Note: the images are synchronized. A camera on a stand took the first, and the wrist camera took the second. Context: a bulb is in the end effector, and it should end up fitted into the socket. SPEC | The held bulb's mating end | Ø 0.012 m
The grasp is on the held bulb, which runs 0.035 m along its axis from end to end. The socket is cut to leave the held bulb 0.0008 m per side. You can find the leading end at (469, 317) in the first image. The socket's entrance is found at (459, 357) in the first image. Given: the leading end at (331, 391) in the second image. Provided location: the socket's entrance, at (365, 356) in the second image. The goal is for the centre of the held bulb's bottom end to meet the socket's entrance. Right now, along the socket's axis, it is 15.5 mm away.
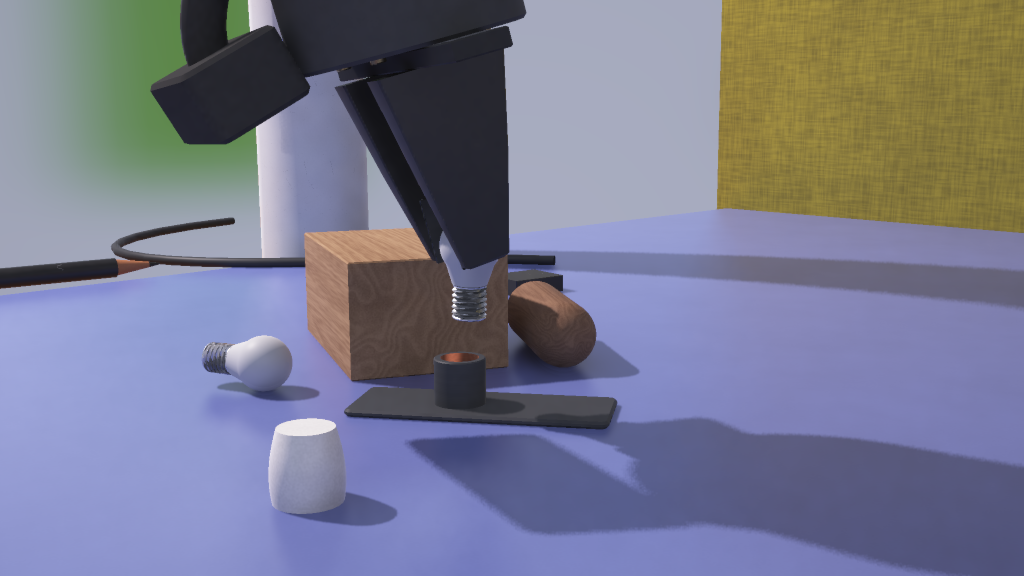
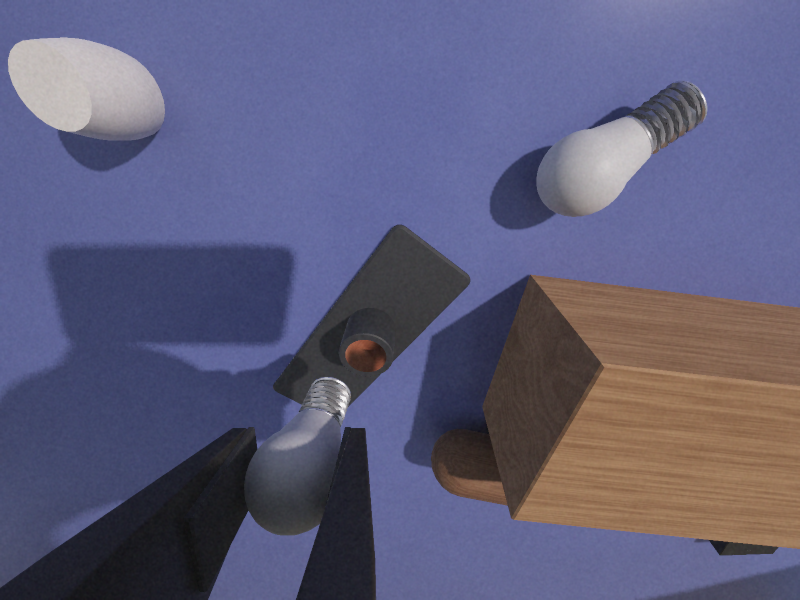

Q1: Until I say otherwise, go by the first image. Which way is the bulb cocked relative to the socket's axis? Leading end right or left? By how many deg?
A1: 2° left

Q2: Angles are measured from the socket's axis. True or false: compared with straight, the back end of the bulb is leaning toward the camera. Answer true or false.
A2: true

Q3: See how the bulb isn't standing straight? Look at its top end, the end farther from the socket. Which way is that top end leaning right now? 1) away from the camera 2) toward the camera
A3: 2

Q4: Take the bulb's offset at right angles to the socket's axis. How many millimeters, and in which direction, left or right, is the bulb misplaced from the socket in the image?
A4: 3.4 mm, right

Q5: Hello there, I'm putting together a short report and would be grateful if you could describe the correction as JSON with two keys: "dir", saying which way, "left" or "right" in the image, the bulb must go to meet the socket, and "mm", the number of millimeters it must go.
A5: {"dir": "left", "mm": 3.4}

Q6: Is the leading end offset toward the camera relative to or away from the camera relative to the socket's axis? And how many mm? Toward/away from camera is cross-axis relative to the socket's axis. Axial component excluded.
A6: 7.3 mm toward

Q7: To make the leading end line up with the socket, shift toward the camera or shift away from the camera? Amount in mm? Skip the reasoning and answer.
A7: 7.3 mm away
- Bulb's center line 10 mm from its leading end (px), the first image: (469, 289)
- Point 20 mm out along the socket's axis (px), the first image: (458, 300)
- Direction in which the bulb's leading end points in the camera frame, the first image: [-0.03, 0.97, 0.24]
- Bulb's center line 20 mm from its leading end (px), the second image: (305, 454)
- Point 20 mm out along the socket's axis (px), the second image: (357, 403)
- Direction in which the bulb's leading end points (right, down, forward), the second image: [0.12, -0.50, 0.86]
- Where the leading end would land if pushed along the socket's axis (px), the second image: (341, 356)
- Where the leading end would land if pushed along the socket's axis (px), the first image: (469, 362)

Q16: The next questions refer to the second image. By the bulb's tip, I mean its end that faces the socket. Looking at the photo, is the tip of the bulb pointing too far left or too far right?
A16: It's pointing too far right.

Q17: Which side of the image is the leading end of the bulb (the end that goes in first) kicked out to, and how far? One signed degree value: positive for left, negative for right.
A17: -4°
